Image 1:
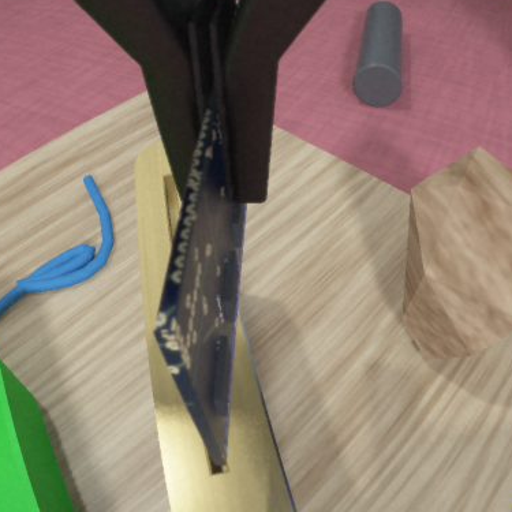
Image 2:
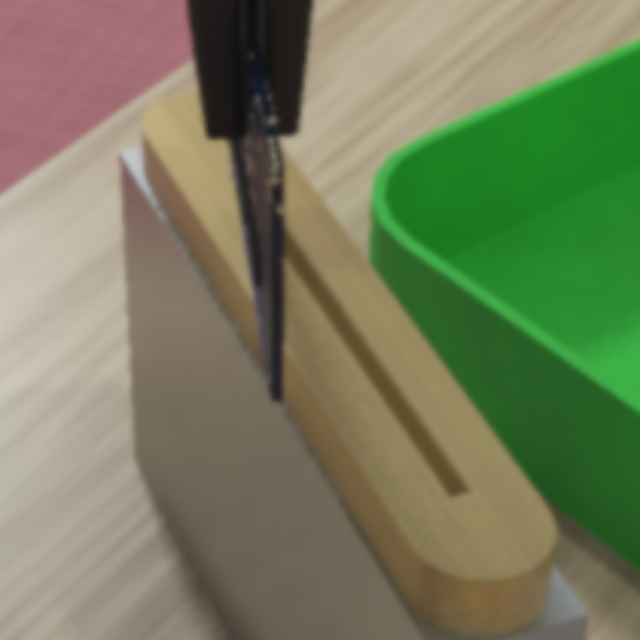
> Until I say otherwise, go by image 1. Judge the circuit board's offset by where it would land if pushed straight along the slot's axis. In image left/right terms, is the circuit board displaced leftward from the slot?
No
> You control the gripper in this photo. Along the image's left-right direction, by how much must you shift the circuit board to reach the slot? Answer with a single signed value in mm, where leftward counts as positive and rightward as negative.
+12.1 mm
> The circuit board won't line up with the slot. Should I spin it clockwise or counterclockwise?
Spin it 15.5° counterclockwise.
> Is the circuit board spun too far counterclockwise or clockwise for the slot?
Clockwise
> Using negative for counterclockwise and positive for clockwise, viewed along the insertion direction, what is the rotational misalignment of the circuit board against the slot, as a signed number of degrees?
+15.5°
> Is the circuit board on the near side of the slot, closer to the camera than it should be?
Yes
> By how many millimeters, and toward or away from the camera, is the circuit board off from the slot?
5.7 mm toward the camera.
